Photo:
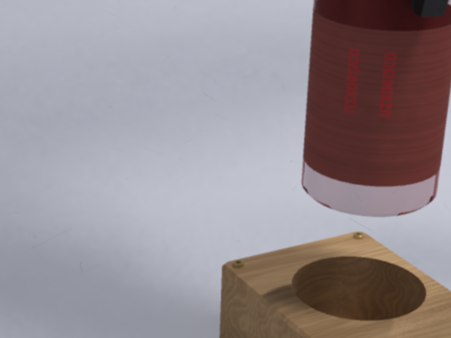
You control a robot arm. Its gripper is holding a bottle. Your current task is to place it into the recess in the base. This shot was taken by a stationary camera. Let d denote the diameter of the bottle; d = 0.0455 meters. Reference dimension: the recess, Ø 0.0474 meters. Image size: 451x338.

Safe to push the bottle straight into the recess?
Yes. It's lined up and straight, so push it straight in.
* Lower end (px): (368, 190)
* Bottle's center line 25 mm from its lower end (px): (375, 120)
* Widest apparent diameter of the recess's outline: 135 px
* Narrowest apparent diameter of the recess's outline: 63 px
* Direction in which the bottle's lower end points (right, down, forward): [-0.03, 0.87, 0.49]
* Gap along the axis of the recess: 37.1 mm
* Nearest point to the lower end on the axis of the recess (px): (367, 190)
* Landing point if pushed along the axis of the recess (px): (358, 287)
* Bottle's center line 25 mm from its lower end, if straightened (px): (375, 120)
